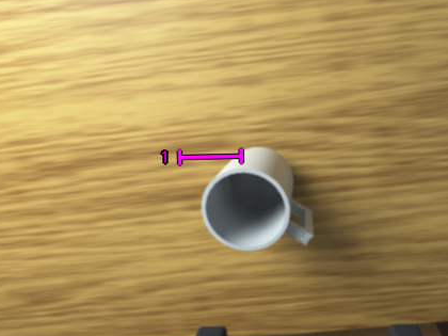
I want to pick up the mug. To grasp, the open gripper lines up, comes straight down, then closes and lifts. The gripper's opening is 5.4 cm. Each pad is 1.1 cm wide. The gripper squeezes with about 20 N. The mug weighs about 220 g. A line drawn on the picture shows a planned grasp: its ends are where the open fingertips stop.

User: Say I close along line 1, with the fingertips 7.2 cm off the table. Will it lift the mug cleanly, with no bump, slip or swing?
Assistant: No.
